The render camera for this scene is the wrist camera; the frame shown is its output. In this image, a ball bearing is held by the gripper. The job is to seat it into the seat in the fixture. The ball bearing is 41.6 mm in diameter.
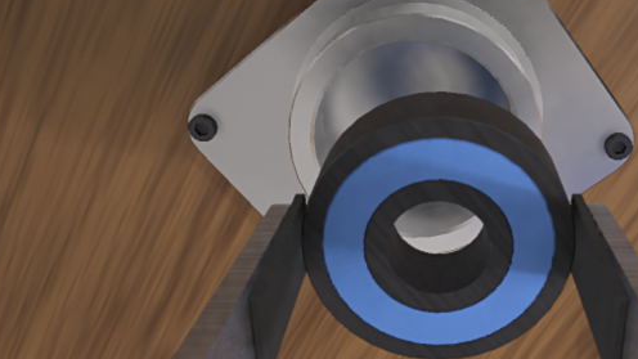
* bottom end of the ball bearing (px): (438, 212)
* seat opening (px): (415, 143)
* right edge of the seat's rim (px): (516, 148)
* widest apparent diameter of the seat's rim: 203 px
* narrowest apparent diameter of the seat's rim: 192 px
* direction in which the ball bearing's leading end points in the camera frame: [0.00, -0.42, 0.91]
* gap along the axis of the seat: 30 mm
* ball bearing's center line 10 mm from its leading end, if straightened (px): (438, 238)
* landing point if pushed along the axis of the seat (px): (438, 152)
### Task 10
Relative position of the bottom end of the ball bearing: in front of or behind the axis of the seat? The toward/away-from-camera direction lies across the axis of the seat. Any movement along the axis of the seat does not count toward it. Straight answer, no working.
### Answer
behind
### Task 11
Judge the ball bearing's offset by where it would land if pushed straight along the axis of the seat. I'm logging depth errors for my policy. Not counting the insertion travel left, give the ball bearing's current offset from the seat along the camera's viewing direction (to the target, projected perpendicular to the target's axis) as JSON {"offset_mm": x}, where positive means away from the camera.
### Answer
{"offset_mm": 2}
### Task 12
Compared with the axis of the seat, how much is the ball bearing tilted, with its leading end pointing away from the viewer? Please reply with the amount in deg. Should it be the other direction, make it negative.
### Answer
0
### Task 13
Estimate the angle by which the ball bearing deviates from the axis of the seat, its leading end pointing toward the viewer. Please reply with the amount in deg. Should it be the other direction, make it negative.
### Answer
0
